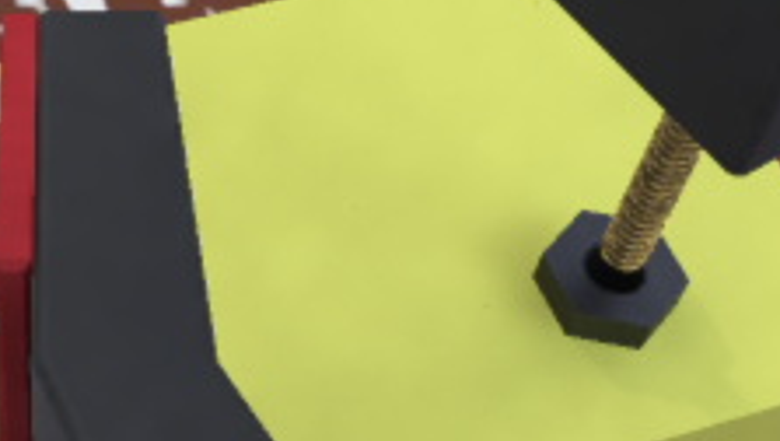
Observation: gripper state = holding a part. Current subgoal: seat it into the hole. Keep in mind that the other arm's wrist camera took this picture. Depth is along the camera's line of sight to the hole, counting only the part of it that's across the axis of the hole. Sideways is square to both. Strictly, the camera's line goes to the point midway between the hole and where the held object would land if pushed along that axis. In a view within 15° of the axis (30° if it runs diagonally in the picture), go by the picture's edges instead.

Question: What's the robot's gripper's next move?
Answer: It's lined up and straight, so slide it straight in.
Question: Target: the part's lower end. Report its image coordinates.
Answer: (623,252)
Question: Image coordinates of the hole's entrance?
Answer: (616,267)
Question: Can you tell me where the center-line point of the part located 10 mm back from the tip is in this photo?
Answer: (658,181)
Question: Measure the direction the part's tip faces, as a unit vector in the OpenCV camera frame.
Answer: [-0.03, 0.59, 0.81]
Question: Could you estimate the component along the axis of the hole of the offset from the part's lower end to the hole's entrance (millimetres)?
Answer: 2.2
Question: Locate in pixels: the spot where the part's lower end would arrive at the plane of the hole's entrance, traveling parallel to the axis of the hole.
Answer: (616,267)
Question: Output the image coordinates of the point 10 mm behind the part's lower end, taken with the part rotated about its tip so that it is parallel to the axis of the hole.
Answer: (658,181)
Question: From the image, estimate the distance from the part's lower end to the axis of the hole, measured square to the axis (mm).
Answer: 0.0
